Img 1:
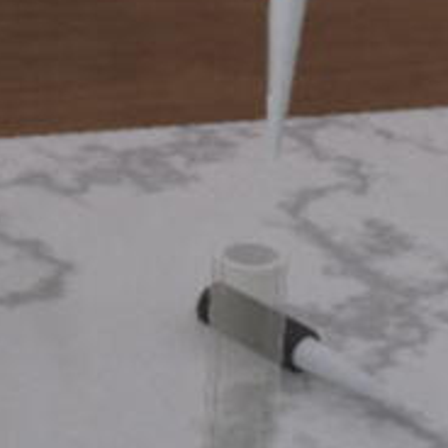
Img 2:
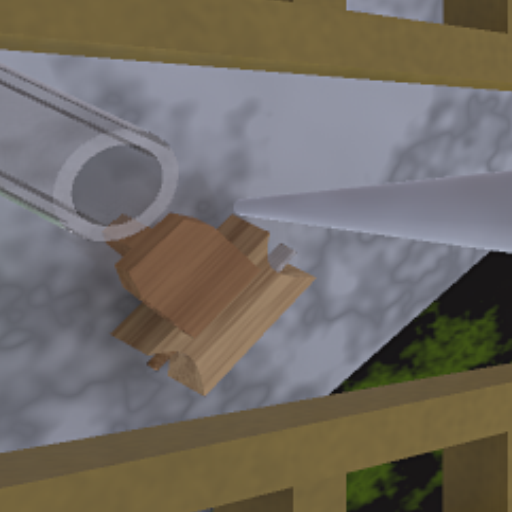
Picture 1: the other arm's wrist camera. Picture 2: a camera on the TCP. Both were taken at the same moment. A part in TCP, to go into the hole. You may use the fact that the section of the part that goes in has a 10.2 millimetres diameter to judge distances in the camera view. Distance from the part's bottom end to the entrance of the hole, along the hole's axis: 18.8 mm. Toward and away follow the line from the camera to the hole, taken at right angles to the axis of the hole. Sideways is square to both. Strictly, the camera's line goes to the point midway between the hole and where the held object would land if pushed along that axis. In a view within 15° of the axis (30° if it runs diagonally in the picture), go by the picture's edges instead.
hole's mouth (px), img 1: [251, 254]
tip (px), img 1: [272, 161]
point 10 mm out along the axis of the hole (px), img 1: [254, 207]
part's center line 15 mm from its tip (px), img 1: [279, 84]
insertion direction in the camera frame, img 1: [-0.09, 0.89, 0.44]
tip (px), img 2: [241, 207]
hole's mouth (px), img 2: [118, 185]
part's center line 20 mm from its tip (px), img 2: [354, 208]
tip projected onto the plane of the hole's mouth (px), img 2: [141, 159]
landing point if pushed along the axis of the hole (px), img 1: [266, 249]

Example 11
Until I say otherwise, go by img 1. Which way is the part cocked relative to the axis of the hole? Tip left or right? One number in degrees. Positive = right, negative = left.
-1

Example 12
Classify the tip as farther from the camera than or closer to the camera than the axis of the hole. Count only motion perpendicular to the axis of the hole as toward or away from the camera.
farther

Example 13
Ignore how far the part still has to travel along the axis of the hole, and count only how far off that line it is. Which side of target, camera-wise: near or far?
Far.

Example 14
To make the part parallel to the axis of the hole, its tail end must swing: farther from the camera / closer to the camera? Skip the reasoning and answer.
closer

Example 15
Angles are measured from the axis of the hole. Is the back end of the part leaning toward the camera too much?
No

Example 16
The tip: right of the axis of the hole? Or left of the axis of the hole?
right
